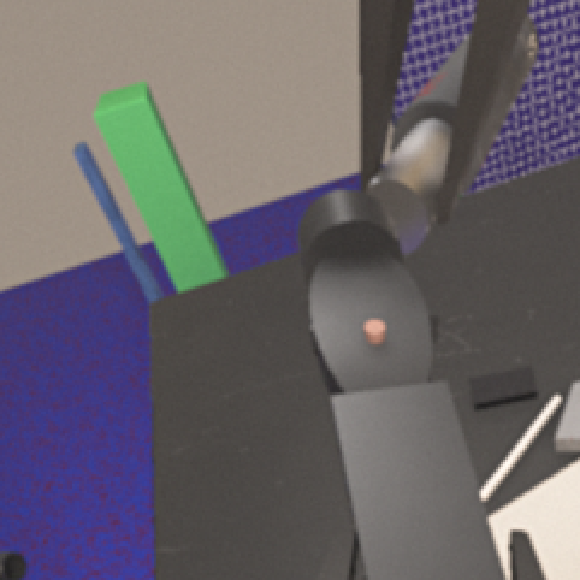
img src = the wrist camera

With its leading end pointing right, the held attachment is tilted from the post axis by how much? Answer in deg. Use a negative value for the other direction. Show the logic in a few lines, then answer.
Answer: Leading end at (346,235)
50 mm back along its center line: (394,428)
If it were straight, that would be at (245,374)
The difference has a component of 127.7 px right
At about 6.1 px/mm, that's 127.7 / 6.1 = 20.9 mm
Its tail end leans asin(20.9 / 50) = 25° that way, so its leading end points left
=> -25
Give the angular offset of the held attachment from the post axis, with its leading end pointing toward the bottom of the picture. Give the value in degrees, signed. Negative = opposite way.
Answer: -13
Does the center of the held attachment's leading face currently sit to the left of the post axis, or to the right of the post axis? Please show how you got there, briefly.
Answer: Leading end at (346,235), post at (393,218)
Gap along the axis ≈ 10.4 mm
Pushed straight on, it lands at (361,214)
Its miss has a component of 31.1 px left
Scale that way ≈ 4.69 px/mm
Offset = 31.1 / 4.69 = 6.6 mm
=> left
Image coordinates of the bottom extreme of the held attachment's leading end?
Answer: (350,277)
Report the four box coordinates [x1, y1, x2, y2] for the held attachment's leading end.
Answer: [297, 188, 394, 277]
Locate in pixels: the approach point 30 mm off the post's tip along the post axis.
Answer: (348,286)
